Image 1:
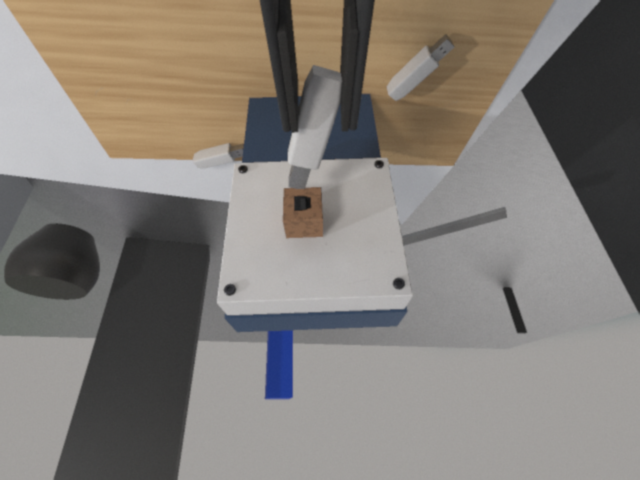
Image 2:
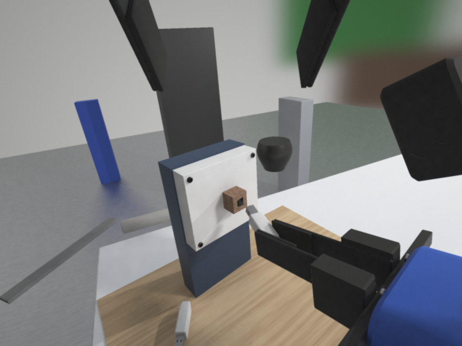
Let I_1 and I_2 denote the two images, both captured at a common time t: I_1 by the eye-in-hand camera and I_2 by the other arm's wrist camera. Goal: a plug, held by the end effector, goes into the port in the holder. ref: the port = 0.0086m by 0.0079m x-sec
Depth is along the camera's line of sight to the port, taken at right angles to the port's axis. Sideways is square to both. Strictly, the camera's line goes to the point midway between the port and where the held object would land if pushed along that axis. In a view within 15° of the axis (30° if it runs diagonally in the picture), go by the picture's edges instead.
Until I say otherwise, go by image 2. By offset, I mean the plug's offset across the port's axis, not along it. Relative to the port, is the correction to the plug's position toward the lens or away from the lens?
Toward the lens

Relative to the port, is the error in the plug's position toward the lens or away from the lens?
Away from the lens

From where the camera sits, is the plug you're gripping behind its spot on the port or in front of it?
Behind

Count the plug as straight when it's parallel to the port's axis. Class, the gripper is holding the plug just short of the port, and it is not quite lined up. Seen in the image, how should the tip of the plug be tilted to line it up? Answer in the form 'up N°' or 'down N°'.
down 21°

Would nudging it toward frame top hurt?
No

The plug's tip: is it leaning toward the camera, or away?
away

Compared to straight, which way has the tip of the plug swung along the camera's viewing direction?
Away from the camera
